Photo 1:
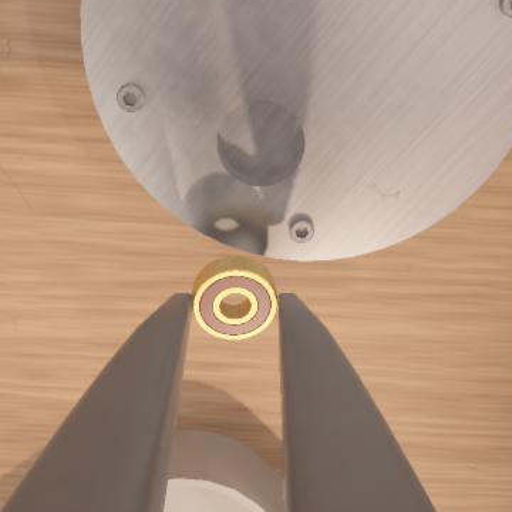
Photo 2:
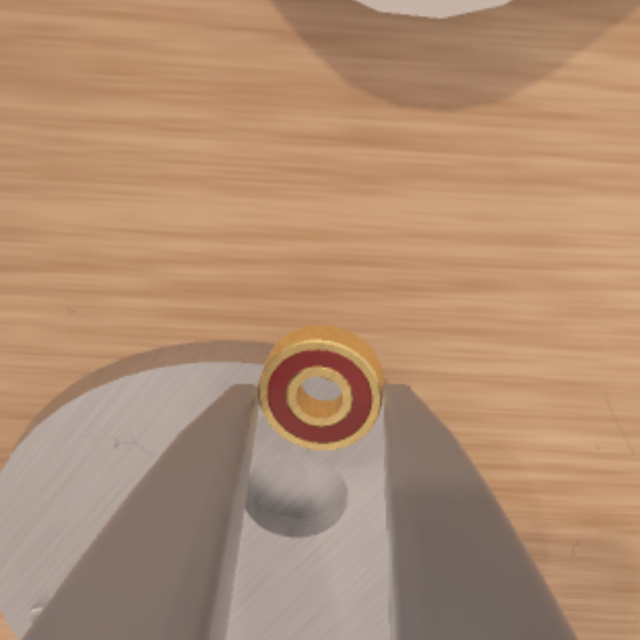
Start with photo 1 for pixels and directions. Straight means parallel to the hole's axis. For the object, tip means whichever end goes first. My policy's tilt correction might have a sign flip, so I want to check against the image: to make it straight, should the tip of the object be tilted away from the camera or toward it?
The tip should be tilted away from the camera.
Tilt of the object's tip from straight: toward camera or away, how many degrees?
Toward, 5°
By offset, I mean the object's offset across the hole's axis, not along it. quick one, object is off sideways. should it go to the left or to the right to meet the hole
to the right
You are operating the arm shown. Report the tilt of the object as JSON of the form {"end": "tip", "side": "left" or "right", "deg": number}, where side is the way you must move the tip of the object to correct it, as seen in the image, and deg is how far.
{"end": "tip", "side": "right", "deg": 5}
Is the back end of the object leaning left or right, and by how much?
Right, 5°
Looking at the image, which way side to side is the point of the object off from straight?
Left
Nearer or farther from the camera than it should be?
farther
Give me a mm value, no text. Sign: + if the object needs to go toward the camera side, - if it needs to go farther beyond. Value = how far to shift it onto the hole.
29.7
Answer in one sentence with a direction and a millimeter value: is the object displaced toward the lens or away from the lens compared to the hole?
It is displaced 29.7 mm away from the lens.
